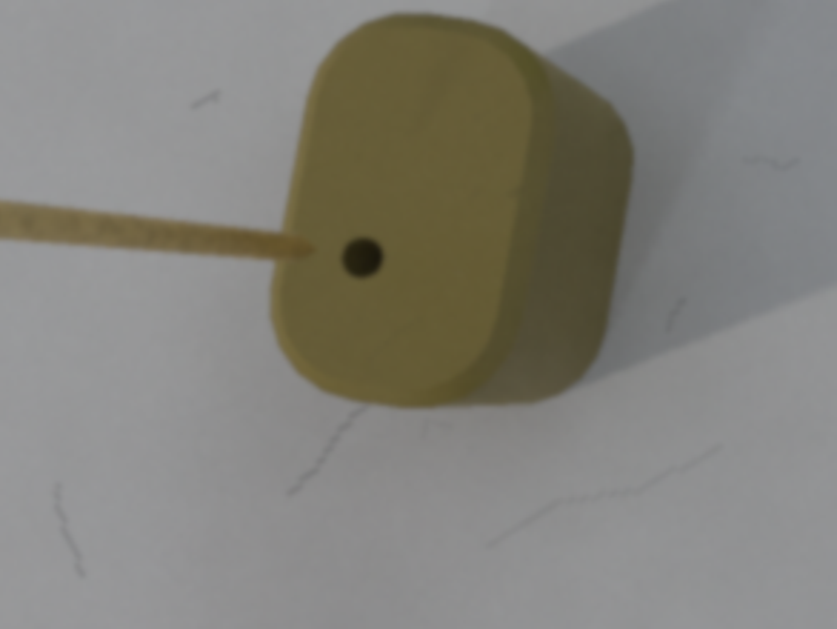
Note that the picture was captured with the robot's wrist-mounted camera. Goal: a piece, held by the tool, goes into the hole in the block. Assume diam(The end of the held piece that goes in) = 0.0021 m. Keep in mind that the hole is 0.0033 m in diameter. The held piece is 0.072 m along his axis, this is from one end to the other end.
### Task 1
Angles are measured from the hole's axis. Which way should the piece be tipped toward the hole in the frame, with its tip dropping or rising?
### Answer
dropping

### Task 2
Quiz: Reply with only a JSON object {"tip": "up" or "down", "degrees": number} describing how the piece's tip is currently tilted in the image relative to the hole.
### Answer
{"tip": "up", "degrees": 3}

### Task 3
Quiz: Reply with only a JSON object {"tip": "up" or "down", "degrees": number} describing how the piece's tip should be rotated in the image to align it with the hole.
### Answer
{"tip": "down", "degrees": 3}

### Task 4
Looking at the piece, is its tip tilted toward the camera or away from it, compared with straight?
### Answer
toward

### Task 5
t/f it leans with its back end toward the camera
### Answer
false
